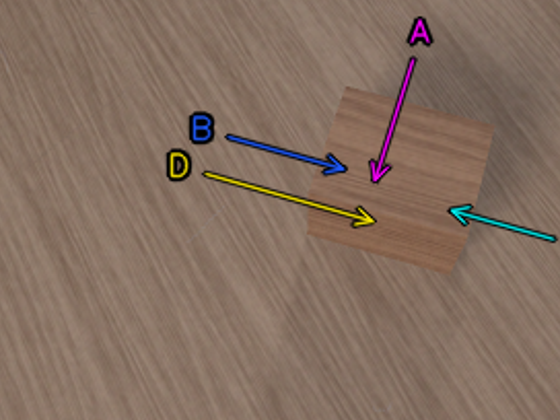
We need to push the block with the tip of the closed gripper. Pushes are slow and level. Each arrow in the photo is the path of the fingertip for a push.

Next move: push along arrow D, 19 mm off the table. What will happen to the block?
It slides, and turns counterclockwise by about 30° (seen from above).
